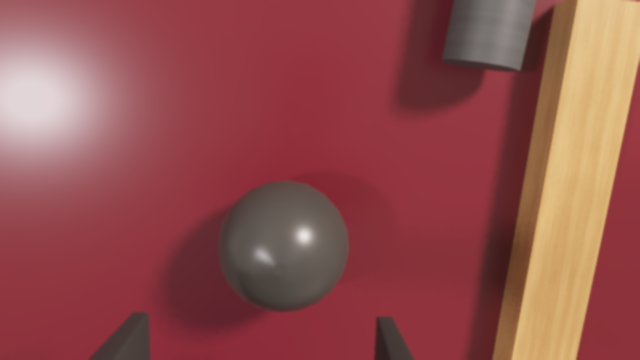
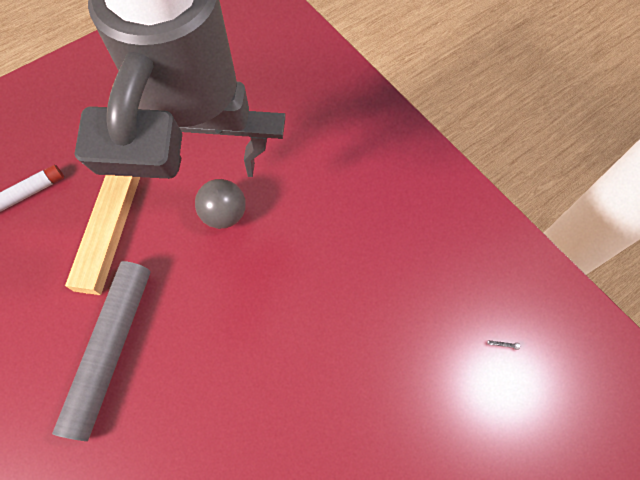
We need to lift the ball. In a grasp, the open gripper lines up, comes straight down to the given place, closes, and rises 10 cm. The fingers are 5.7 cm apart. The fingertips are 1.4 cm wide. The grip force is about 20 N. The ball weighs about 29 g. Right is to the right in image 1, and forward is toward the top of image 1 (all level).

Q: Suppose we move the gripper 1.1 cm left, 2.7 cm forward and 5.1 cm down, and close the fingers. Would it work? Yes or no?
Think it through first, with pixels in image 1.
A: Open fingertips: (158, 189) and (324, 194)
Their height above the table: 2.1 cm
Way in: a finger hits the ball at (326, 222).
Answer: No
